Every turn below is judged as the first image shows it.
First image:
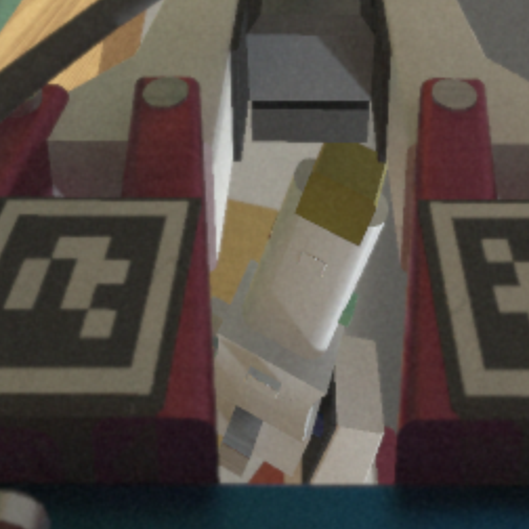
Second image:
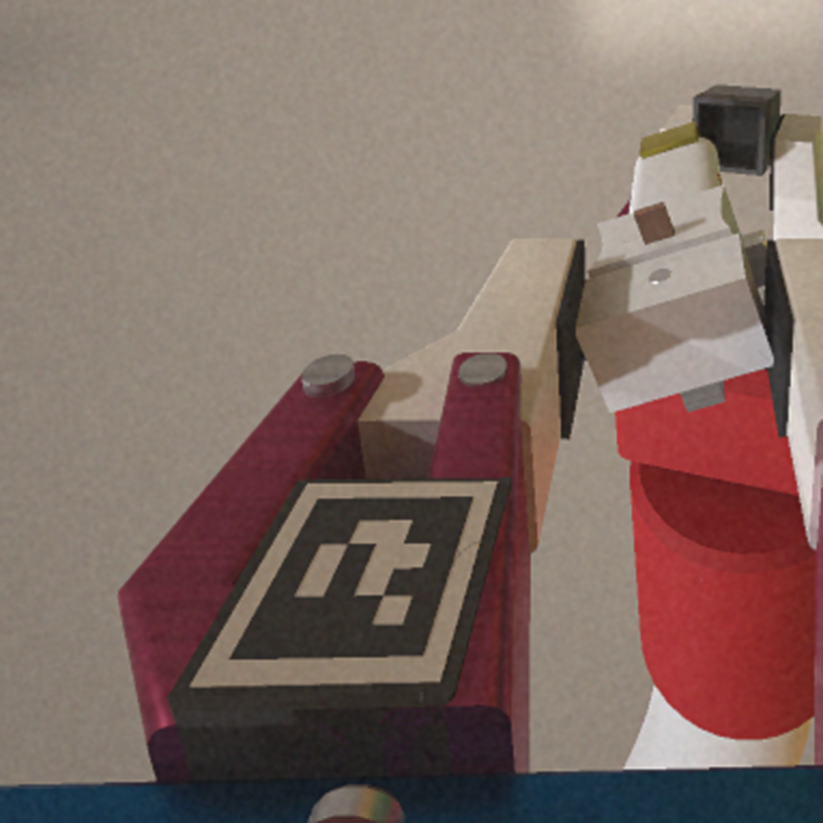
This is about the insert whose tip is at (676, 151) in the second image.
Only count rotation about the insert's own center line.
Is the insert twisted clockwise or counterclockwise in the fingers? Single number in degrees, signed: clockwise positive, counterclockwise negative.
19
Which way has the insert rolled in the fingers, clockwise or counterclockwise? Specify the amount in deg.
19° clockwise
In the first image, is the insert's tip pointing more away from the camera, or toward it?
Toward
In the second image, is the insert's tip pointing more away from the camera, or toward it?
Away
